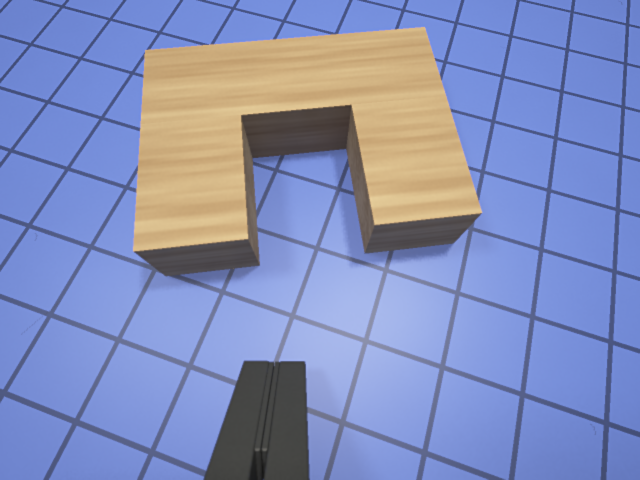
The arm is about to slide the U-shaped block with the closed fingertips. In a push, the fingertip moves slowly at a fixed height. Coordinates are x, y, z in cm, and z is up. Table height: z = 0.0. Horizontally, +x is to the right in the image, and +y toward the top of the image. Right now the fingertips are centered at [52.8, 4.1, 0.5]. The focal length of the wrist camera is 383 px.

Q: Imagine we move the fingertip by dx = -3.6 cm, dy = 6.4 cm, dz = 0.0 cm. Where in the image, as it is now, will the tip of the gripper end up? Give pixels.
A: [165, 153]

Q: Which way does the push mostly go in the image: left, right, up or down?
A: up

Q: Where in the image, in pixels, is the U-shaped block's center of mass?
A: [298, 137]

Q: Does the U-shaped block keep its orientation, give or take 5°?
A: No.

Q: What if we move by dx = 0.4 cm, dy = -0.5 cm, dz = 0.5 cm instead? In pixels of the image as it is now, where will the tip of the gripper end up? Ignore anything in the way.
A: [291, 400]

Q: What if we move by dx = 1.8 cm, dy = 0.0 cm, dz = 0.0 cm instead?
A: [348, 377]
